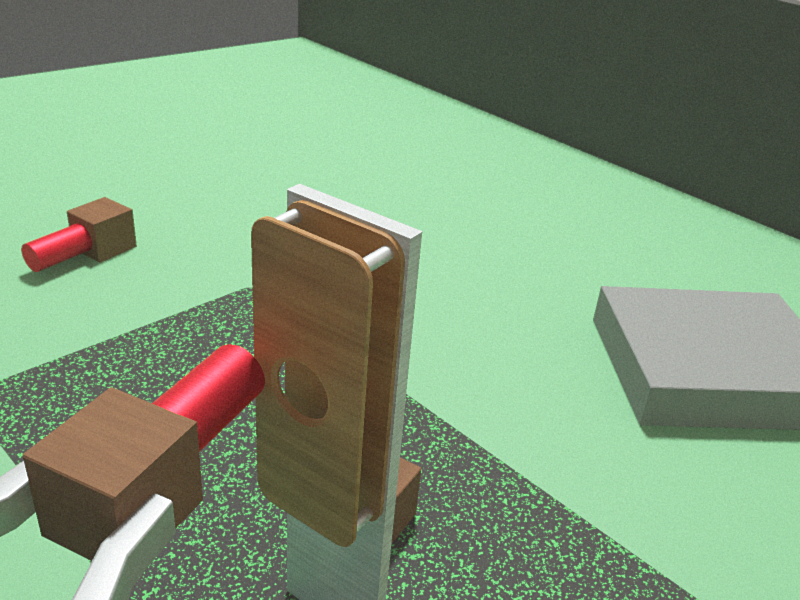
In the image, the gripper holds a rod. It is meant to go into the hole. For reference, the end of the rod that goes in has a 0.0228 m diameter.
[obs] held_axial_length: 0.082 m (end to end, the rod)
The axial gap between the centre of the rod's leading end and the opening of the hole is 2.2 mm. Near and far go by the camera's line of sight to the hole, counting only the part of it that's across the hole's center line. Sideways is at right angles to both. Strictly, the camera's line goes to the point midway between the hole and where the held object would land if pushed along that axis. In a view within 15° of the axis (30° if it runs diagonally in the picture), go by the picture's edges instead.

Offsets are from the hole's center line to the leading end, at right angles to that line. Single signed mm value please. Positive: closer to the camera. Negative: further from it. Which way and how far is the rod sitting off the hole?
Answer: -21.1
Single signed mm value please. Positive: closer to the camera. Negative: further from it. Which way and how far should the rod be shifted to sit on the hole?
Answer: 21.1
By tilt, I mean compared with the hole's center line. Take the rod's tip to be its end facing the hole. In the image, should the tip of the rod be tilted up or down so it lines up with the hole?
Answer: down
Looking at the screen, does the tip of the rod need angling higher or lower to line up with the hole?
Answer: Lower
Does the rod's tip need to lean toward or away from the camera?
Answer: It needs to lean toward the camera.
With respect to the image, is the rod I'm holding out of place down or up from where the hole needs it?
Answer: up
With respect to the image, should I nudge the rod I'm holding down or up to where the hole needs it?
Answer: down
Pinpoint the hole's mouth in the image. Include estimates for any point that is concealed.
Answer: (299,392)
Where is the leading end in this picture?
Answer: (239,371)
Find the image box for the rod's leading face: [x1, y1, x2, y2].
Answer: [213, 344, 264, 396]
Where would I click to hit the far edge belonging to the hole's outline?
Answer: (283,402)
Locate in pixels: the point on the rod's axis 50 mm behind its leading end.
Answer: (148,452)
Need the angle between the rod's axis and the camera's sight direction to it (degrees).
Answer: 50.0°
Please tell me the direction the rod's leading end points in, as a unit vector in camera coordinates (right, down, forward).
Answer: [0.43, -0.45, 0.78]
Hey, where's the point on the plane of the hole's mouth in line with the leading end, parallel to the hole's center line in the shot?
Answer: (243,368)
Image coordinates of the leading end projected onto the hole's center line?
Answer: (295,395)
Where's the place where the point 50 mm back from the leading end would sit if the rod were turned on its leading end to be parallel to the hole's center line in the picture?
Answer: (128,441)
